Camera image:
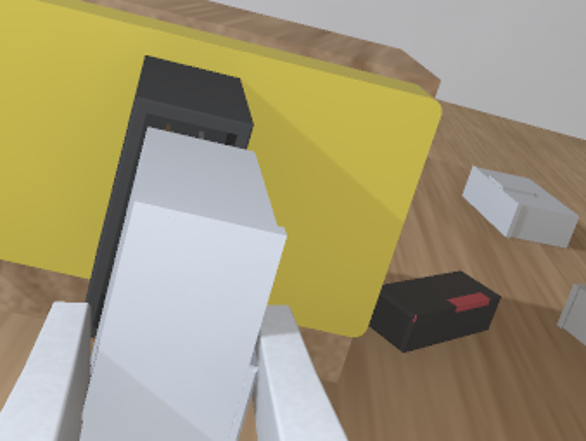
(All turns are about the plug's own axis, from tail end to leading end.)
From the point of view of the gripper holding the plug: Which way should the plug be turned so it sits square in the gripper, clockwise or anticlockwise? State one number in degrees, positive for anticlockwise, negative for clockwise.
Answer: 13
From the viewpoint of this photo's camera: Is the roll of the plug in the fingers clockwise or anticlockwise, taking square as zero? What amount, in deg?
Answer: Clockwise, 13°
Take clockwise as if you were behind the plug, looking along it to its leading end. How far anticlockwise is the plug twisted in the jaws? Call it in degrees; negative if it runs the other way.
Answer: -13
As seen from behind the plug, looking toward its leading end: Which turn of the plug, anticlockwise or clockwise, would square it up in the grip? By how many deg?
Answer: Anticlockwise, 13°
